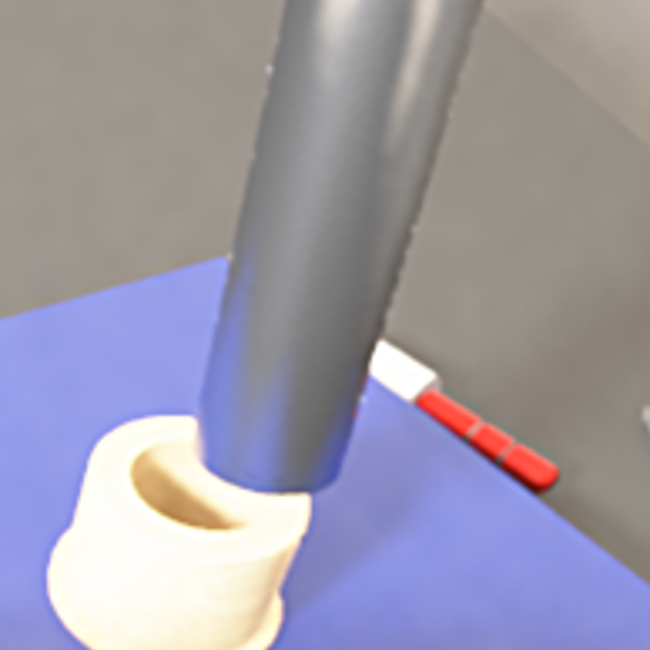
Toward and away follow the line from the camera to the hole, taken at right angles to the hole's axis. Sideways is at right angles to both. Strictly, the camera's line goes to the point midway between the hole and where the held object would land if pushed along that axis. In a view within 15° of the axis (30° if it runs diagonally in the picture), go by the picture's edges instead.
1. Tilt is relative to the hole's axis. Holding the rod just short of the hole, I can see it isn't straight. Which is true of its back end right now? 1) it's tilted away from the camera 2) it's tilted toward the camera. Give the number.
1

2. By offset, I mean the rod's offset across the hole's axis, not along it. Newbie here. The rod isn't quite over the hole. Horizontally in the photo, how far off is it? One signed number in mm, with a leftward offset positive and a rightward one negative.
-7.4 mm

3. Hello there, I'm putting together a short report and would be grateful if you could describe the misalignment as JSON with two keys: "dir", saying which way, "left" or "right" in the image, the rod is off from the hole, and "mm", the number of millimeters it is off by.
{"dir": "right", "mm": 7.4}

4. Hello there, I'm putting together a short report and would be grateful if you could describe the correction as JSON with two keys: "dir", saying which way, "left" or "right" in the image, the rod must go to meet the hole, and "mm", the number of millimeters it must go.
{"dir": "left", "mm": 7.4}

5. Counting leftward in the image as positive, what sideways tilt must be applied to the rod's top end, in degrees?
-4.6°

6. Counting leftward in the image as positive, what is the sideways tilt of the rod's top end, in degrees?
4.6°

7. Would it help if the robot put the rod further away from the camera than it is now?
Yes

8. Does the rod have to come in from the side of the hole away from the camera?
No
